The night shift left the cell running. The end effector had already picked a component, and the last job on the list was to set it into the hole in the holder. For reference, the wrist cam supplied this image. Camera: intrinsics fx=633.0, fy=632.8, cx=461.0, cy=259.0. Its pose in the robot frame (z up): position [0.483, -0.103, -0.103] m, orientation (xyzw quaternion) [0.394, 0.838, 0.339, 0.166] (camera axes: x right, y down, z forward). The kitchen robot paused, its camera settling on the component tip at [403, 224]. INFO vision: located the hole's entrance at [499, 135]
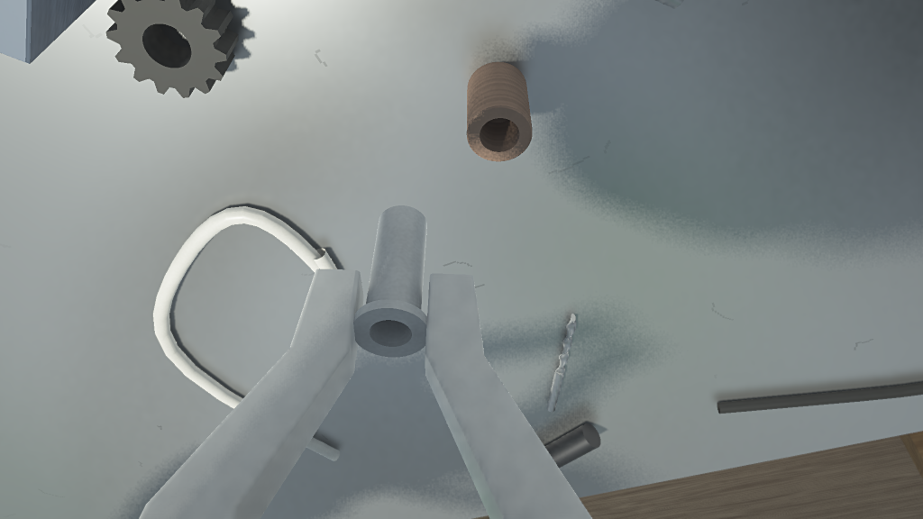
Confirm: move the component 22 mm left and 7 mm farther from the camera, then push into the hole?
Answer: Not yet. That move goes the wrong way. Move the component 22 mm right and 7 mm farther from the camera. Then guide it straight in.
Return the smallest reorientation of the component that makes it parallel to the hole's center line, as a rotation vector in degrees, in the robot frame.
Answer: [0, 0, 0]
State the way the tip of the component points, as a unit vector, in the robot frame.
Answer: [0.00, 0.00, -1.00]
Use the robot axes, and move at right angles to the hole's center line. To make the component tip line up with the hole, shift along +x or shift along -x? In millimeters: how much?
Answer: -x, 8 mm
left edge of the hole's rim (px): [479, 134]
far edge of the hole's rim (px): [498, 152]
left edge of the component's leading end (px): [378, 223]
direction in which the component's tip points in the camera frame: [0.01, -0.70, 0.71]
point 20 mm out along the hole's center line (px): [502, 180]
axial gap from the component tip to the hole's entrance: 45 mm
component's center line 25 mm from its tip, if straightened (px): [392, 314]
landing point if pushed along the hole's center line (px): [416, 111]
